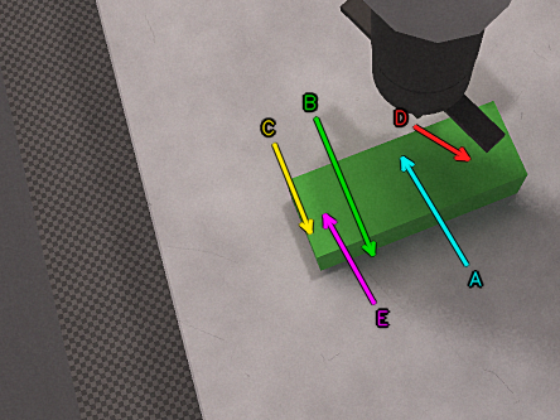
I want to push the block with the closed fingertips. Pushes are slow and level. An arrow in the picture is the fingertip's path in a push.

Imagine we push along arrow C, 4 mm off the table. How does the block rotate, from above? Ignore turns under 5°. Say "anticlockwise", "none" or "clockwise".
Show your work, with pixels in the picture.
The push goes from (274, 144) to (309, 231).
In the picture, it goes mostly down.
The center of mass is at (405, 187). Projected to the push's height, it's at (404, 194).
The push's line passes left of the center of mass.
Pushing down, left of the center of mass, turns it counterclockwise.
Answer: anticlockwise
